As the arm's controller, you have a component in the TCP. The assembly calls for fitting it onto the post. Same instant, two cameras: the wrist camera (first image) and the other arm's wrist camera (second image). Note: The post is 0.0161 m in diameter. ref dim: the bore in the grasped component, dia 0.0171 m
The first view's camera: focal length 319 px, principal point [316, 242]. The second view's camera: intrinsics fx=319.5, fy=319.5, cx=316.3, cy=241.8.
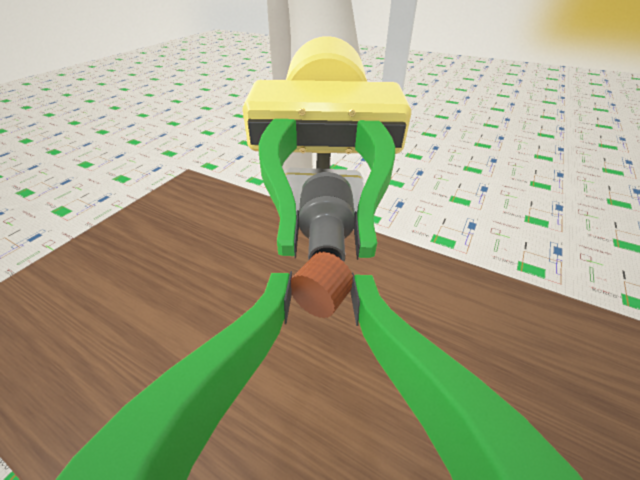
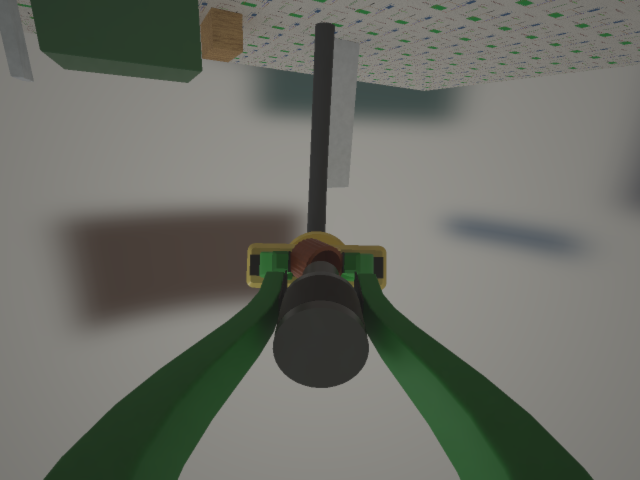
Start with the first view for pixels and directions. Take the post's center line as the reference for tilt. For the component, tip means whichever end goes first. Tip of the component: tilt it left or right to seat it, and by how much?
Left by 32°
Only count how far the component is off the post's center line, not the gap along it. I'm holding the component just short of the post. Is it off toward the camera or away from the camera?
It's off away from the camera.
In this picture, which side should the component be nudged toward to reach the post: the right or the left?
It should be nudged toward the left.
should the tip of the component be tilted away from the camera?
no
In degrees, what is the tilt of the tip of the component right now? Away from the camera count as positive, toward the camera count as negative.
+6°
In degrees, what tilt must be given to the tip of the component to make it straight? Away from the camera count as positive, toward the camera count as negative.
-6°
